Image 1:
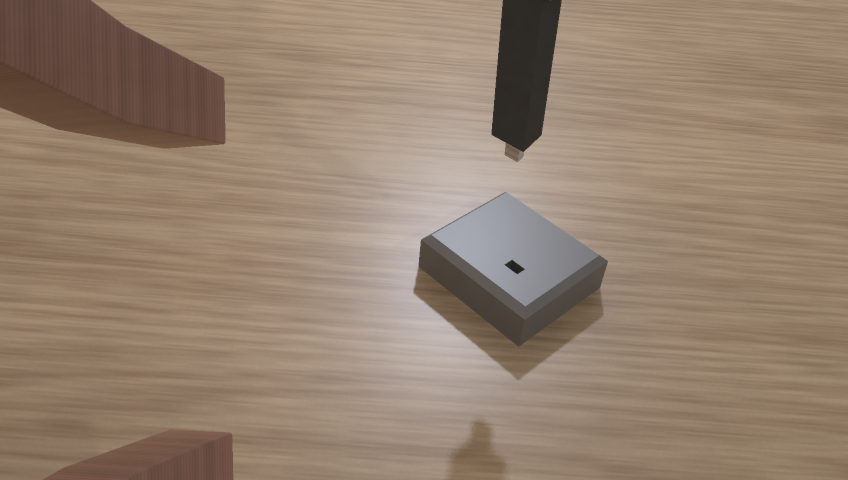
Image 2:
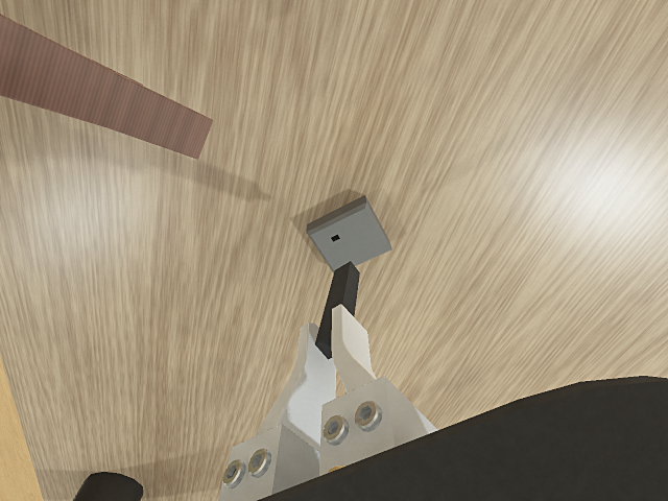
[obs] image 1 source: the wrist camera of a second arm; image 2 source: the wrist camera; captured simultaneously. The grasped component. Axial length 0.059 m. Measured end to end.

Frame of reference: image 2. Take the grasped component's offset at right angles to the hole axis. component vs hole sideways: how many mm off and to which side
6.4 mm, right
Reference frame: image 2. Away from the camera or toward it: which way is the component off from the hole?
toward
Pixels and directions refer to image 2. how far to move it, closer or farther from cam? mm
farther, 2.6 mm
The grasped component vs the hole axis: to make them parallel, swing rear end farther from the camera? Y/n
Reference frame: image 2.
Yes
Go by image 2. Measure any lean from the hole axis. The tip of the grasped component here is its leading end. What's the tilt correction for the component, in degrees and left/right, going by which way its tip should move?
7° left
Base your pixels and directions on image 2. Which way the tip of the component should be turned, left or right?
It should be turned to the left.
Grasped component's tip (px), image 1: (513, 156)
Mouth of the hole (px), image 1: (514, 266)
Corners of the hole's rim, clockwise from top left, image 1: (504, 264), (512, 260), (524, 269), (517, 274)
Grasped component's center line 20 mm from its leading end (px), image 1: (521, 90)
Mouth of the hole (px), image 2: (335, 238)
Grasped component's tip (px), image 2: (348, 264)
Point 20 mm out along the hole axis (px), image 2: (335, 257)
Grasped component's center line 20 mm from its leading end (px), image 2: (344, 286)
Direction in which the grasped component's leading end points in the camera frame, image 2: [0.14, -0.42, 0.90]
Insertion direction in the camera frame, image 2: [0.02, -0.52, 0.86]
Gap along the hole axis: 31.0 mm
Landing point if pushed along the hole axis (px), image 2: (346, 233)
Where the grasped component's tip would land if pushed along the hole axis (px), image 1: (496, 251)
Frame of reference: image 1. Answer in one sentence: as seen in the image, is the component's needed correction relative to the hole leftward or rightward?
Its needed correction is rightward.
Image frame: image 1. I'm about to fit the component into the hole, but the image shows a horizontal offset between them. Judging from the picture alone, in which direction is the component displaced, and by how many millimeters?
Left, 5.2 mm.
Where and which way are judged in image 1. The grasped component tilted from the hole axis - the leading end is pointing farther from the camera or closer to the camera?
Farther
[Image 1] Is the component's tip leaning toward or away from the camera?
It's leaning away from the camera.
